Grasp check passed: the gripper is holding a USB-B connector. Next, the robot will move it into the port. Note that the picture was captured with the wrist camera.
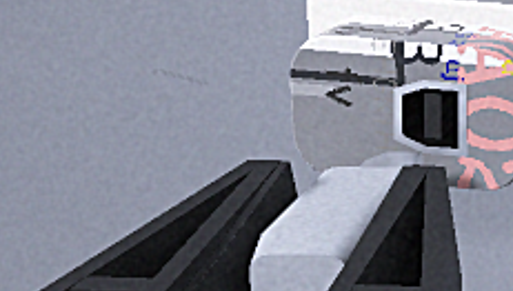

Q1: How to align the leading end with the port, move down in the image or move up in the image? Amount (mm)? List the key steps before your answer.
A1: Leading end at [396, 179], port at [430, 117]
Gap along the axis ≈ 5.9 mm
Pushed straight in, it lands at [410, 165]
Its miss has a component of 48.0 px down in the image
Scale that way ≈ 7.0 px/mm
Offset = 48.0 / 7.0 = 6.9 mm
=> up, 6.9 mm
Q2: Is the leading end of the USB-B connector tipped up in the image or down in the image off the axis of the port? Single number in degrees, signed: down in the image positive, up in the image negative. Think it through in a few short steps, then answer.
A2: Leading end at [396, 179]
30 mm back along its center line: [327, 264]
If it were straight, that would be at [303, 272]
The difference has a component of 6.8 px up in the image
At about 8.43 px/mm, that's 6.8 / 8.43 = 0.8 mm
Its rear end leans asin(0.8 / 30) = 2° that way, so its leading end points down in the image
=> 2
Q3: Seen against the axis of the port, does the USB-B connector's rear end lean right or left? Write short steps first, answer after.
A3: Leading end at [396, 179]
30 mm back along its center line: [327, 264]
If it were straight, that would be at [303, 272]
The difference has a component of 24.7 px right
At about 9.18 px/mm, that's 24.7 / 9.18 = 2.7 mm
Its rear end leans asin(2.7 / 30) = 5° that way, so its leading end points left
=> right
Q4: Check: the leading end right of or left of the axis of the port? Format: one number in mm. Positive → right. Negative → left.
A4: -3.5
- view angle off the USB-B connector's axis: 23°
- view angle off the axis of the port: 25°
